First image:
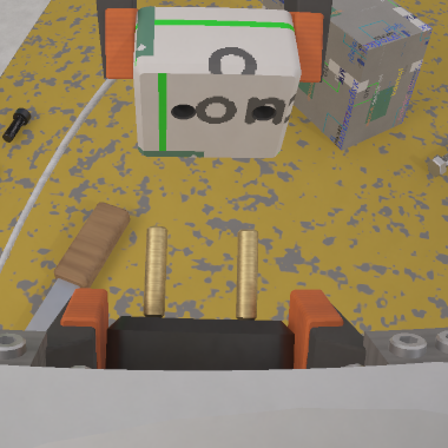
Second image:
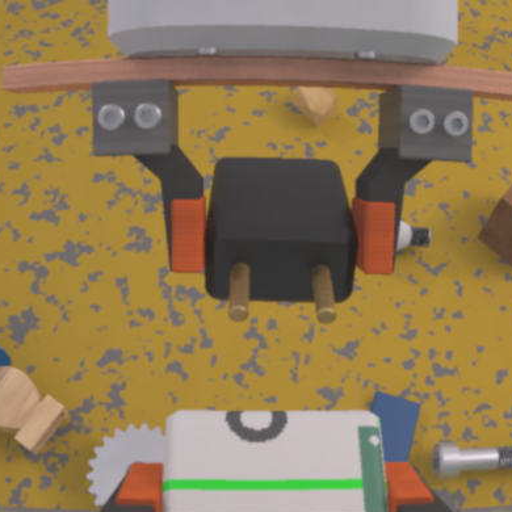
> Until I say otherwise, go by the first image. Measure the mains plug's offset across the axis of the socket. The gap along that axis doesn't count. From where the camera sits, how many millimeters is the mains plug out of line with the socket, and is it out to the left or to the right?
5.6 mm, to the left

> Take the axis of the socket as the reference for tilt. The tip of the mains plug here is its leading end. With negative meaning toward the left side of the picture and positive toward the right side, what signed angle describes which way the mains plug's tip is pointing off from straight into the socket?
+3.1°

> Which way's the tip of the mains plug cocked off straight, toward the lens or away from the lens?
Toward

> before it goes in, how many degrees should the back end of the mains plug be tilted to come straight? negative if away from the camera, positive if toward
+18.1°

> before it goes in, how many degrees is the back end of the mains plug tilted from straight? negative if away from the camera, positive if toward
-18.1°
